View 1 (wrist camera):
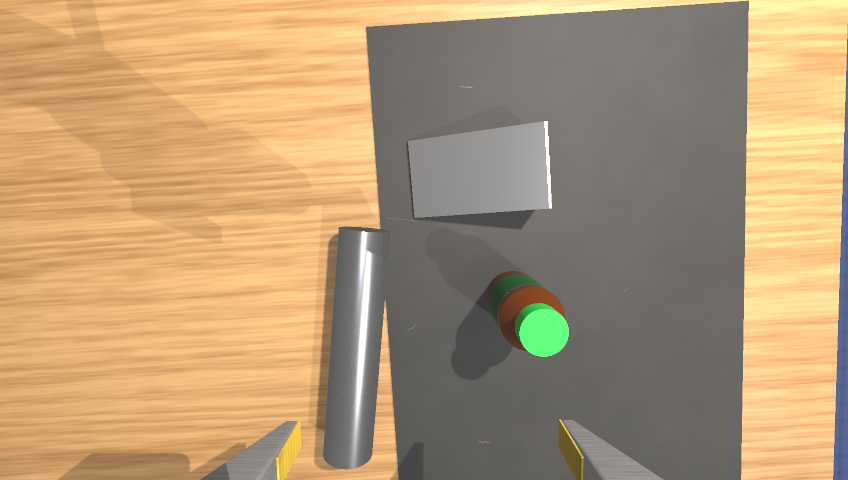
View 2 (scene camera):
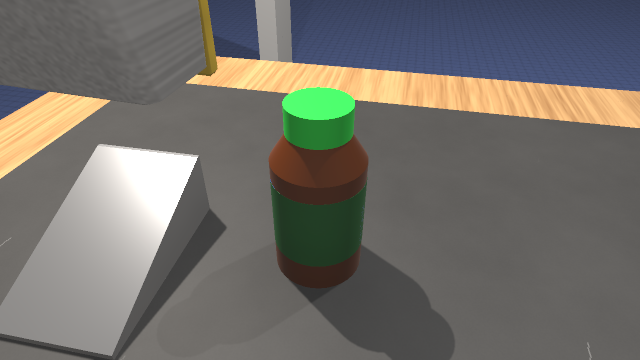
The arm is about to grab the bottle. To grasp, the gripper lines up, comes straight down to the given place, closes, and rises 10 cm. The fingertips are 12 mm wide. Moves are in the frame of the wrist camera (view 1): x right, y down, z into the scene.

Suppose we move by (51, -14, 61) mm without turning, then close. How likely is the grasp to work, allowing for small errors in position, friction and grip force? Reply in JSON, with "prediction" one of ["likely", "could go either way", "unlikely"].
{"prediction": "unlikely"}

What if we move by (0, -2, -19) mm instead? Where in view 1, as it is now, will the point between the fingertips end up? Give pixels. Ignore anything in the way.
(429, 453)

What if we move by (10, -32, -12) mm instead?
(455, 367)

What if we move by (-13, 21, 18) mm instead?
(401, 459)

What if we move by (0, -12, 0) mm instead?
(429, 403)

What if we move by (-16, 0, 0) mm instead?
(390, 433)

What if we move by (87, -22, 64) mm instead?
(577, 341)
